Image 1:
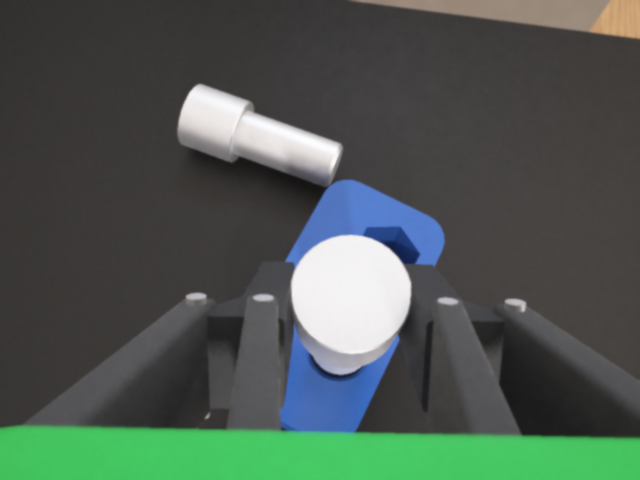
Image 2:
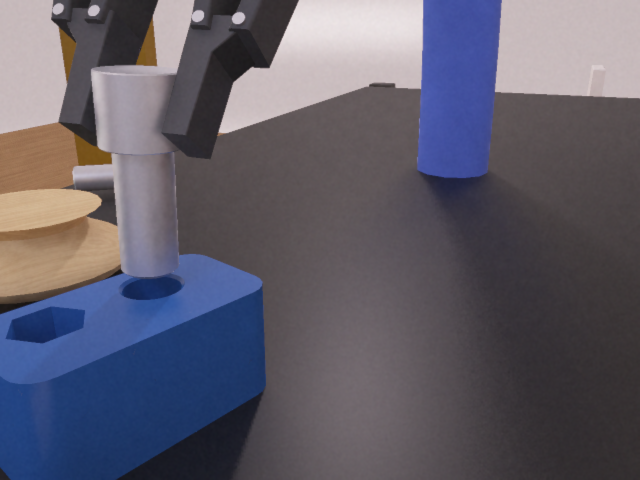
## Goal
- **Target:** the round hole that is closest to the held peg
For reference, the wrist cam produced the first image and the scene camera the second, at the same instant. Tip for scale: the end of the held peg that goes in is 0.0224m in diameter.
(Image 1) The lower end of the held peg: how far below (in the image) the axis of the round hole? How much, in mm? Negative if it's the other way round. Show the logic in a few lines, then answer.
Tip at (340, 344), round hole at (338, 347)
Gap along the axis ≈ 7.3 mm
Pushed straight in, it lands at (338, 348)
Its miss has a component of 0.9 px toward the bottom of the picture
Scale that way ≈ 2.58 px/mm
Offset = 0.9 / 2.58 = 0.3 mm
Answer: 0.3
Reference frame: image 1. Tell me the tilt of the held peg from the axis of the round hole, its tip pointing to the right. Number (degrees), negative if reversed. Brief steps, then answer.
Tip at (340, 344)
50 mm back along its center line: (346, 315)
If it were straight, that would be at (353, 314)
The difference has a component of 7.3 px to the left
At about 3.35 px/mm, that's 7.3 / 3.35 = 2.2 mm
Its rear end leans asin(2.2 / 50) = 3° that way, so its tip points to the right
Answer: 3
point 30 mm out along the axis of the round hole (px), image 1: (345, 331)
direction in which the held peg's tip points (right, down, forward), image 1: [0.00, 0.33, 0.94]
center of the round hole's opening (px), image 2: (152, 285)
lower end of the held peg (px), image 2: (150, 268)
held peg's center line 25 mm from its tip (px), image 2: (146, 209)
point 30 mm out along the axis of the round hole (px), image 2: (144, 215)
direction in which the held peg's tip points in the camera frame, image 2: [-0.04, 0.93, 0.36]
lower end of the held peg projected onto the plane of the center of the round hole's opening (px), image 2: (152, 285)
